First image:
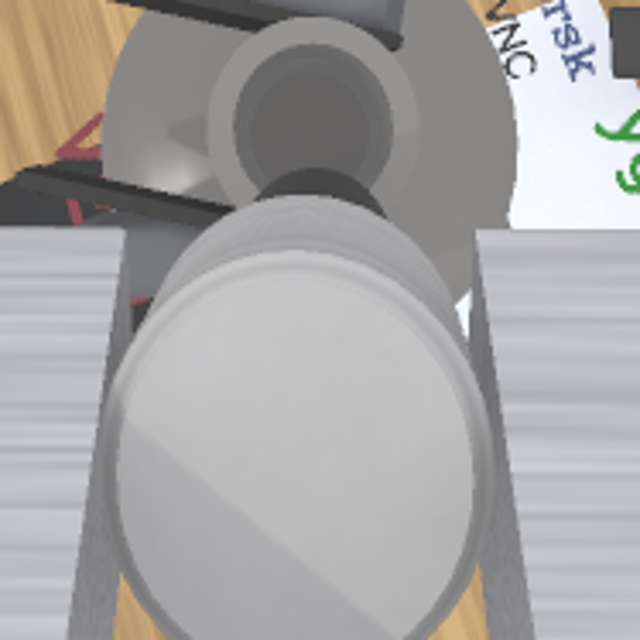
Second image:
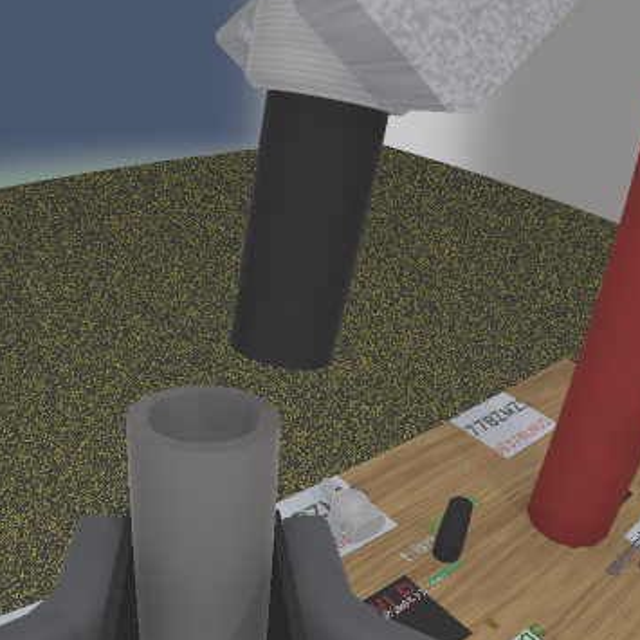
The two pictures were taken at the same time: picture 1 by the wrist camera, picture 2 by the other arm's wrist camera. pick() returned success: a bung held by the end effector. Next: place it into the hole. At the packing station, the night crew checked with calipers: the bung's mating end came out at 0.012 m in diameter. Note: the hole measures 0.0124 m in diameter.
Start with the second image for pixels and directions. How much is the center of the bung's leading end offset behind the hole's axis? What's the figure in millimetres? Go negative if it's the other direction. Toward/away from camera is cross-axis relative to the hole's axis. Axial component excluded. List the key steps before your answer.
Tip at [280, 349], hole at [203, 415]
Gap along the axis ≈ 7.0 mm
Pushed straight in, it lands at [278, 408]
Its miss has a component of 8.8 px away from the viewer
Scale that way ≈ 3.97 px/mm
Offset = 8.8 / 3.97 = 2.2 mm
Answer: 2.2

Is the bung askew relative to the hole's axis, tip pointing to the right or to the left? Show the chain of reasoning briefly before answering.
Tip at [280, 349]
20 mm back along its center line: [317, 161]
If it were straight, that would be at [287, 158]
The difference has a component of 29.9 px to the right
At about 10.1 px/mm, that's 29.9 / 10.1 = 3.0 mm
Its rear end leans asin(3.0 / 20) = 9° that way, so its tip points to the left
Answer: Left
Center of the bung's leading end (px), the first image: [315, 250]
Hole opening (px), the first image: [313, 126]
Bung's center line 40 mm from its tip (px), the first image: [295, 462]
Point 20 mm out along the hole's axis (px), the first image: [316, 121]
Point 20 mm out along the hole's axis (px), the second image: [204, 229]
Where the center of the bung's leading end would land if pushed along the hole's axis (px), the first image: [314, 244]

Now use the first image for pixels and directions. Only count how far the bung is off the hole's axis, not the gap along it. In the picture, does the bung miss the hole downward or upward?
It misses downward in the picture.

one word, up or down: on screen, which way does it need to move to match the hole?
up

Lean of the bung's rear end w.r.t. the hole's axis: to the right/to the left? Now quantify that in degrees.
Left, 2°
